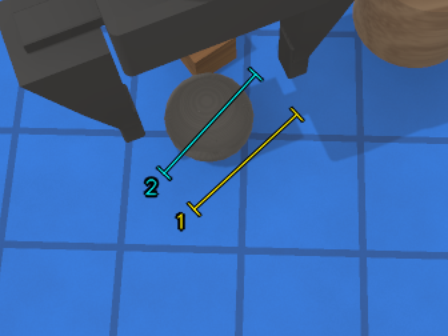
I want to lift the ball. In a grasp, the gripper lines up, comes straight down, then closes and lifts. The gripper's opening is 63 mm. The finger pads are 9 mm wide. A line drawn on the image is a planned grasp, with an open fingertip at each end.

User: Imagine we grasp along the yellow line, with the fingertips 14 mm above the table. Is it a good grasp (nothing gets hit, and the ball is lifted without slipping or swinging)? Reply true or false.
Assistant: false
